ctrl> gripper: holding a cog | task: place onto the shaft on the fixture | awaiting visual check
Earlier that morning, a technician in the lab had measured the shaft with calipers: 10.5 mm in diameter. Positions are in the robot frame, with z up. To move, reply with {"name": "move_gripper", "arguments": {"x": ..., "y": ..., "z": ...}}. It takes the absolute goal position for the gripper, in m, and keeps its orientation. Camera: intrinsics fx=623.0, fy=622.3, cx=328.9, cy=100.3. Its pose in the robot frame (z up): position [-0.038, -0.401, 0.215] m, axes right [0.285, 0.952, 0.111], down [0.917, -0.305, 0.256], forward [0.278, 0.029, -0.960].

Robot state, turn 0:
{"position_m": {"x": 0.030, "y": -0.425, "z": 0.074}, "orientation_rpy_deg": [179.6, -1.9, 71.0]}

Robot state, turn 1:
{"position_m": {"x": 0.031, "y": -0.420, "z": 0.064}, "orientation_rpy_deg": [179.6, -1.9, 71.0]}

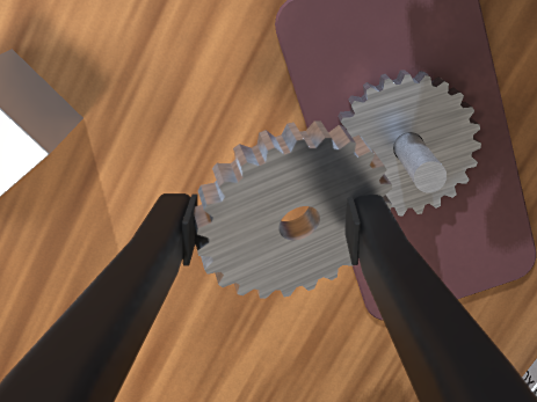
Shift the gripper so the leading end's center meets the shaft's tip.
{"name": "move_gripper", "arguments": {"x": 0.047, "y": -0.378, "z": 0.042}}
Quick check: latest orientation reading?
[179.6, -1.9, 71.0]
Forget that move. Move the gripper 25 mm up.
{"name": "move_gripper", "arguments": {"x": 0.031, "y": -0.420, "z": 0.089}}
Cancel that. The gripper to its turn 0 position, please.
{"name": "move_gripper", "arguments": {"x": 0.030, "y": -0.425, "z": 0.074}}
